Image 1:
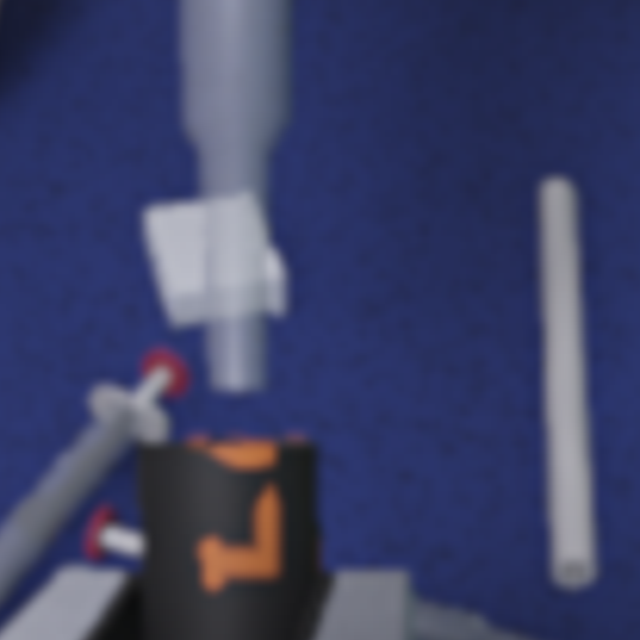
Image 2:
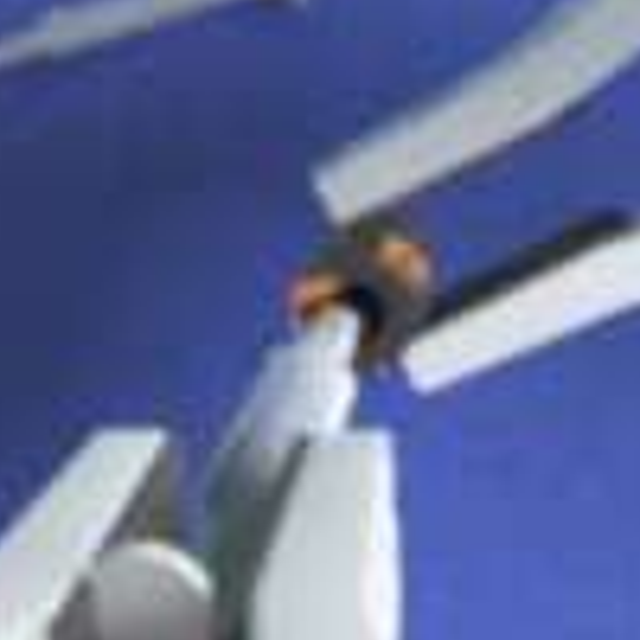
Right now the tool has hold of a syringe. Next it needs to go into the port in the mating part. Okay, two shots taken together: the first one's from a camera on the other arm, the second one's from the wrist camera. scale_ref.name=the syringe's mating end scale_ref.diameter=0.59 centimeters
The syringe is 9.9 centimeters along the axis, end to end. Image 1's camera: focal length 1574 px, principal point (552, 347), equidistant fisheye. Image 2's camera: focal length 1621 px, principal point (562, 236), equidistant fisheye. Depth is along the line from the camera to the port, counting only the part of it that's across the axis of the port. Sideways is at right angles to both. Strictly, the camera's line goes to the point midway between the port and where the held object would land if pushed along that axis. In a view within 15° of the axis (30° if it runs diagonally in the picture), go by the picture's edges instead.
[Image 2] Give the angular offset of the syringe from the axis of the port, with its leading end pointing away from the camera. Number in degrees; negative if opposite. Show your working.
If it were straight, the syringe would be seen about 18° from end-on
It's seen about 18° from end-on
Its rear end leans 18 - 18 = 0°
Final answer: 0
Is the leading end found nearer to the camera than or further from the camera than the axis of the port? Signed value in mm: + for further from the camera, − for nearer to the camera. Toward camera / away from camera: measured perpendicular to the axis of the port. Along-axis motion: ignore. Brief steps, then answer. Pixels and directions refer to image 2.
Image 2: leading end at (335, 325), port at (355, 314)
Image 1: leading end at (238, 388), port at (227, 443)
Let g be the gap along the axis, d the offset away from image 2's camera, and s the offset to the right in image 2
s ≈ -1.6 mm
In image 2 it looks 2.1 mm out along the axis: 0.3 g + 0.95 d + 0.01 s = 2.1
In image 1 it looks 4.6 mm out along the axis: 1.0 g + 0.05 d - 0.03 s = 4.6
Solving: g = 4.5 mm, d = 0.8 mm
Final answer: 0.8
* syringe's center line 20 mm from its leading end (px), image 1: (236, 152)
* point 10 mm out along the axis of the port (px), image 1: (225, 323)
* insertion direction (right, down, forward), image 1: [0.02, 1.00, 0.00]
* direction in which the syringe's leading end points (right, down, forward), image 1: [0.02, 1.00, 0.00]
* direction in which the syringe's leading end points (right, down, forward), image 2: [0.00, -0.23, 0.97]
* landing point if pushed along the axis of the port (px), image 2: (340, 314)
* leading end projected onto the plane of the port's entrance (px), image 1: (239, 441)
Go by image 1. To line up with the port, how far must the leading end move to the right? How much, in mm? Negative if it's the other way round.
-1.0
